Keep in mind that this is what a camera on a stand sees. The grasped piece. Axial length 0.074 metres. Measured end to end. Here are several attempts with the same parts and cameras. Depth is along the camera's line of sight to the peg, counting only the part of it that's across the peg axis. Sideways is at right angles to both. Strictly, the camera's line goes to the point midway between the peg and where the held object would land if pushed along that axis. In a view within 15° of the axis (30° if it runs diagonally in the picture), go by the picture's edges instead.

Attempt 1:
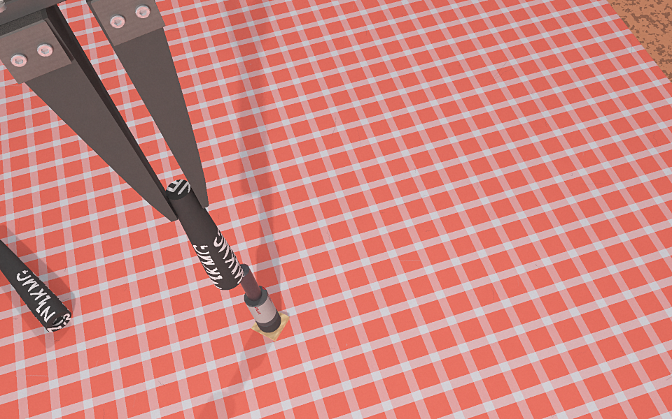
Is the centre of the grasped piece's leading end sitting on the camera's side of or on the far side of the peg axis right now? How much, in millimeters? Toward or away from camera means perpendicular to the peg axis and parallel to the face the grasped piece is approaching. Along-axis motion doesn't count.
3 mm to the camera's side

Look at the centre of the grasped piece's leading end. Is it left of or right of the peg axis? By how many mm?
8 mm left

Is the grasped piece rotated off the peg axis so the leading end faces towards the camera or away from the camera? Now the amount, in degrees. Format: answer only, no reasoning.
0°
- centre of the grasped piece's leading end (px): (228, 276)
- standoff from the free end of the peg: 4 mm

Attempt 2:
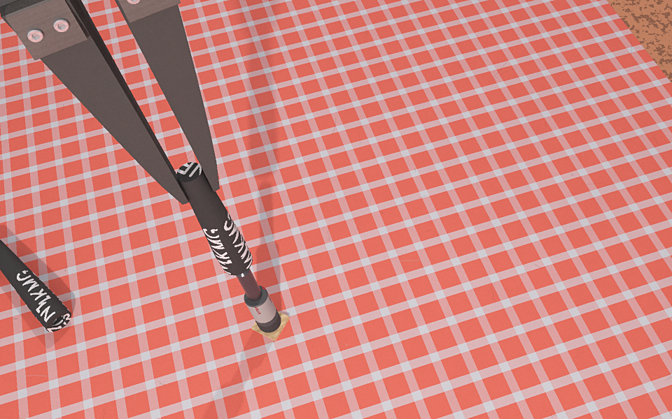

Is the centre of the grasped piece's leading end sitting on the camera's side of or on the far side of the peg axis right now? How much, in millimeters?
0 mm

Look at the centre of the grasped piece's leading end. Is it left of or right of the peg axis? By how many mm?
0 mm

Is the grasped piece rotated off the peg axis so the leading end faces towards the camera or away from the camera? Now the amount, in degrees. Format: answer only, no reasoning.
0°
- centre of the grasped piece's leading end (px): (237, 261)
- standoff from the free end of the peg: 7 mm

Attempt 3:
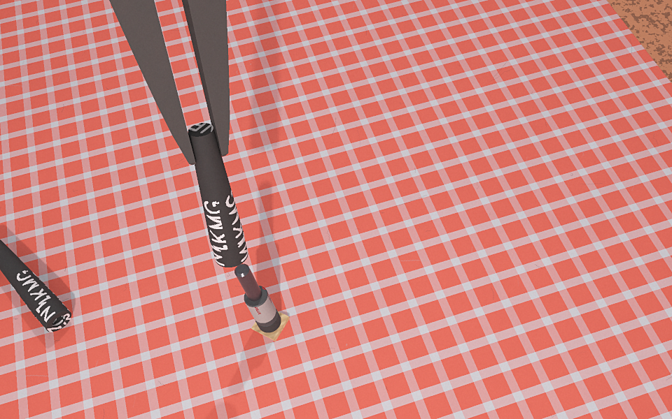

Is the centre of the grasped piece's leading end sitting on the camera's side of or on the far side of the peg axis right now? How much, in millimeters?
4 mm to the camera's side

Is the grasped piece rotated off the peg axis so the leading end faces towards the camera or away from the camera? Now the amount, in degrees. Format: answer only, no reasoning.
11° towards
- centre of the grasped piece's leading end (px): (231, 256)
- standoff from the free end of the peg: 19 mm

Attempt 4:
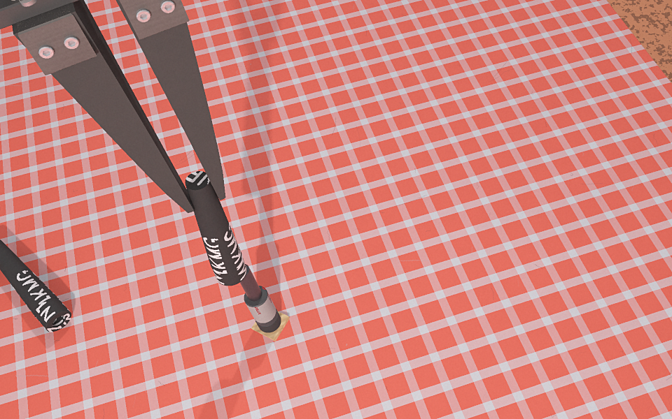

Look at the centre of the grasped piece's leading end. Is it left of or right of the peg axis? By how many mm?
5 mm left
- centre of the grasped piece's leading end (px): (231, 272)
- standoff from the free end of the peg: 1 mm

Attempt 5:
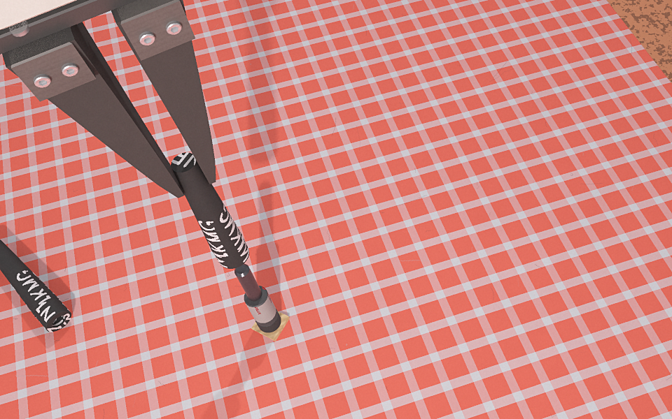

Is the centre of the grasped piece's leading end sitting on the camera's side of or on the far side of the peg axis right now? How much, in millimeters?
0 mm

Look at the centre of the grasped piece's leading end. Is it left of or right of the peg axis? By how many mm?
0 mm

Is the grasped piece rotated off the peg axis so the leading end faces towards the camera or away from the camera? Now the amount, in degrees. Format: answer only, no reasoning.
0°
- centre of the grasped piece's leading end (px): (233, 255)
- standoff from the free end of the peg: 14 mm

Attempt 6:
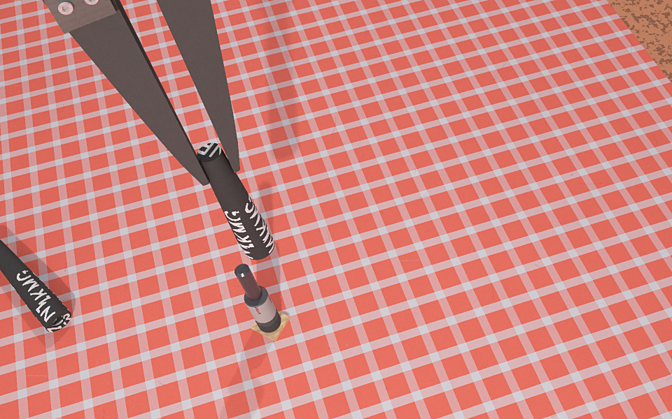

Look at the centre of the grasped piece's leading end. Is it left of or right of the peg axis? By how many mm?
13 mm right

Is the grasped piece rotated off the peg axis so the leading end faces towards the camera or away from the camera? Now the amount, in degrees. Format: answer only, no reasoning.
2° towards
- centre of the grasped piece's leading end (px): (259, 246)
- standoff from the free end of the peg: 11 mm

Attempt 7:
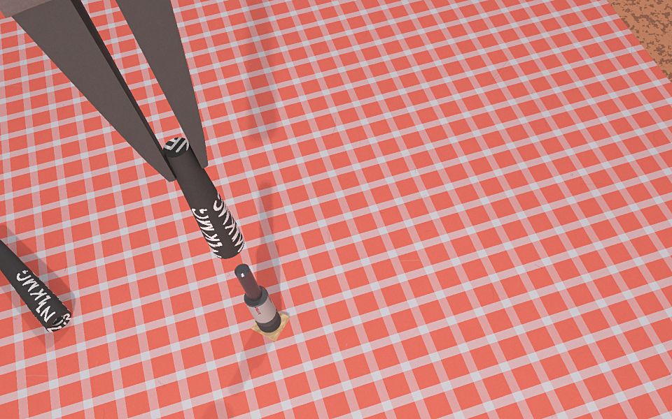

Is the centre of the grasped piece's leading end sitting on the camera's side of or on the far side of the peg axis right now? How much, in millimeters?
0 mm

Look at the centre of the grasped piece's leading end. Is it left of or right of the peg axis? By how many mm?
0 mm

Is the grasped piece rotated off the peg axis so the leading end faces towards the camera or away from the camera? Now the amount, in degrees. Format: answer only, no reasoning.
0°
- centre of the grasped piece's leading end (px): (228, 245)
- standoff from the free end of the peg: 23 mm

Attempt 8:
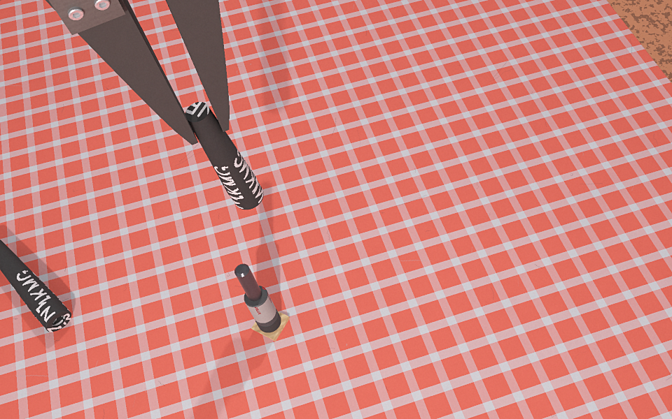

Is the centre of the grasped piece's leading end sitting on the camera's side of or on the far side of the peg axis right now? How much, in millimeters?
26 mm to the far side

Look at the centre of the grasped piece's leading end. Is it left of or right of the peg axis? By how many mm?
20 mm right

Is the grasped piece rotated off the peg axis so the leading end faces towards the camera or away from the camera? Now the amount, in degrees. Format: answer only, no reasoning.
5° away
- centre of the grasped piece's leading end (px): (248, 196)
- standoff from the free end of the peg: 19 mm
